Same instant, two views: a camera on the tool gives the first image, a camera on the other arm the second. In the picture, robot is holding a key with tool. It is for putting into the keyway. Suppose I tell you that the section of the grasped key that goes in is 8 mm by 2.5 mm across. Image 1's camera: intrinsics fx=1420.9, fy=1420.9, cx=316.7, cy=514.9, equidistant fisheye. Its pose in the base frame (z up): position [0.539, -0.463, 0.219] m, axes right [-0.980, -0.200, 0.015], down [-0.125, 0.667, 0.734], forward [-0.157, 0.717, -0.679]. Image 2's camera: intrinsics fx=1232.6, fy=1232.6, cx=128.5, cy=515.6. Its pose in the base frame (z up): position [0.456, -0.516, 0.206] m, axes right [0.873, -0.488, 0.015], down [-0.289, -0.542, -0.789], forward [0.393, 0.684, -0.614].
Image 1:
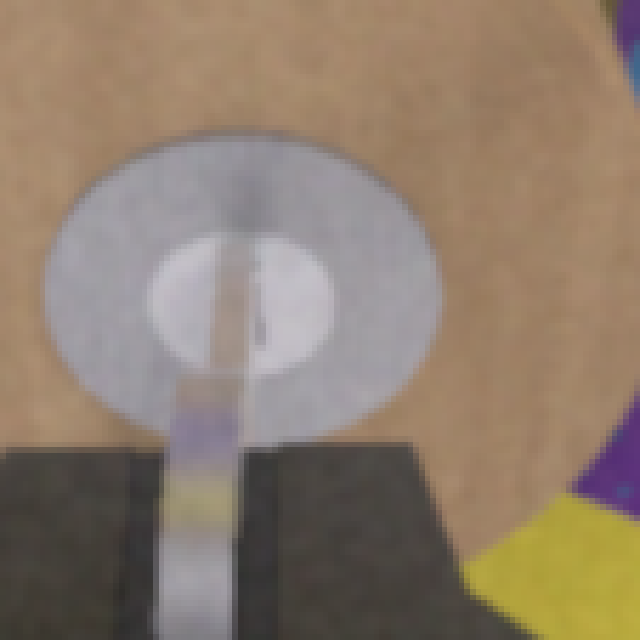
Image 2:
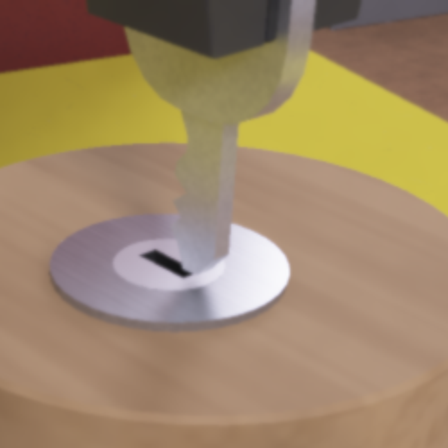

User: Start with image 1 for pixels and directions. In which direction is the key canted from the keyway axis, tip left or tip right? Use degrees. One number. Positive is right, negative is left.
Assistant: 1
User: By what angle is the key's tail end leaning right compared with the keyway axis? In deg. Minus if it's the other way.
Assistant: -1
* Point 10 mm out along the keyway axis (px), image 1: (238,396)
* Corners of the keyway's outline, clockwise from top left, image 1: (219,262), (259,261), (263,348), (225,349)
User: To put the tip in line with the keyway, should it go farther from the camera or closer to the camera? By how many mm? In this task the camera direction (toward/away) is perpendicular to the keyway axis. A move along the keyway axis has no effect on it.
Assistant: Farther, 5.2 mm
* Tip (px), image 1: (241,262)
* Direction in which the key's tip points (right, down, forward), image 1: [0.00, -0.74, 0.67]
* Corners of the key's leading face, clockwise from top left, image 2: (183,268), (197,262), (211,269), (196,275)
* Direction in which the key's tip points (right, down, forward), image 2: [-0.02, 0.80, 0.59]
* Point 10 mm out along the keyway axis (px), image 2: (171,187)
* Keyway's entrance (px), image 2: (169,263)
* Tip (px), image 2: (197,269)
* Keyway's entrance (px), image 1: (242,306)
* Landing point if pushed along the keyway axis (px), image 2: (196,279)
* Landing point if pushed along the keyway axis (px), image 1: (241,250)
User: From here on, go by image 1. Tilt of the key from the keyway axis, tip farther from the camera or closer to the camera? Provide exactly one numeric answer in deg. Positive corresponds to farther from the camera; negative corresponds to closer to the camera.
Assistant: -1
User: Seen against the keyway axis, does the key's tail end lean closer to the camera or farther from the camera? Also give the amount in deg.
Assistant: Farther, 1°
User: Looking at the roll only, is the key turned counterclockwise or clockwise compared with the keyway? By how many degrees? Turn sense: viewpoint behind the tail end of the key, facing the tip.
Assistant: 0°
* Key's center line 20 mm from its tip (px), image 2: (206,104)
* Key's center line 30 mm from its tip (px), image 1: (219,589)
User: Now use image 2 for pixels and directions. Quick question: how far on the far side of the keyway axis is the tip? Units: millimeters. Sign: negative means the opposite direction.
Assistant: -3.9
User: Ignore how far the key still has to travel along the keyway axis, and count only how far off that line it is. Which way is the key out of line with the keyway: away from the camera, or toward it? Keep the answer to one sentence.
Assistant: It is out of line toward the camera.
